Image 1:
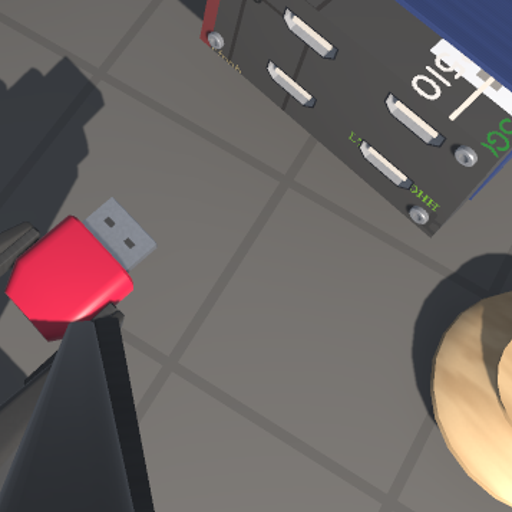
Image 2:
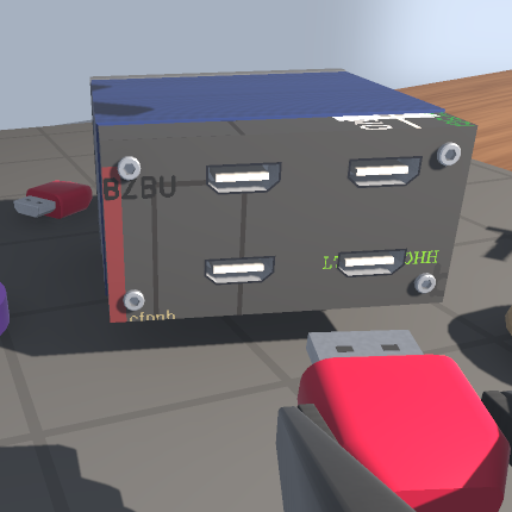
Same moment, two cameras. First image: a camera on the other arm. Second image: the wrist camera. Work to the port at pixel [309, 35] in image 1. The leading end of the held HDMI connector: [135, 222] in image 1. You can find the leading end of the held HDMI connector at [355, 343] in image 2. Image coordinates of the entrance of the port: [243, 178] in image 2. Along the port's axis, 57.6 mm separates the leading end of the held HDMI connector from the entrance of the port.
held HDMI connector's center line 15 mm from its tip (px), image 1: [81, 269]
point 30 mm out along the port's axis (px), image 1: [216, 114]
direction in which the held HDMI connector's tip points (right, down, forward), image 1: [0.75, -0.64, 0.18]
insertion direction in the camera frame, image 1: [0.72, -0.62, 0.32]
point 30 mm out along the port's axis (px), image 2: [280, 225]
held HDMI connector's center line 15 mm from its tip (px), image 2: [390, 415]
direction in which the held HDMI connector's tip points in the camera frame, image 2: [-0.05, -0.59, 0.81]
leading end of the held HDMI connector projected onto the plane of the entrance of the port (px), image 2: [260, 214]
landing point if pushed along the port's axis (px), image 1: [314, 67]

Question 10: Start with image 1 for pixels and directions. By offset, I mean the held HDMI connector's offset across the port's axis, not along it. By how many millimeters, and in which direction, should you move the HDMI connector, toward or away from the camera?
6.4 mm toward the camera

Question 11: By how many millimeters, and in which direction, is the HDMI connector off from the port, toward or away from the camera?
6.4 mm away from the camera

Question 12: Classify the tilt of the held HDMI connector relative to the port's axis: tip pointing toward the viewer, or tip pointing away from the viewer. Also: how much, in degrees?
8° toward

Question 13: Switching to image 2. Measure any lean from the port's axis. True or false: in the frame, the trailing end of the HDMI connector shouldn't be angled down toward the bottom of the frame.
True

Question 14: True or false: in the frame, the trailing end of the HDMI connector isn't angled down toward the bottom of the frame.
False
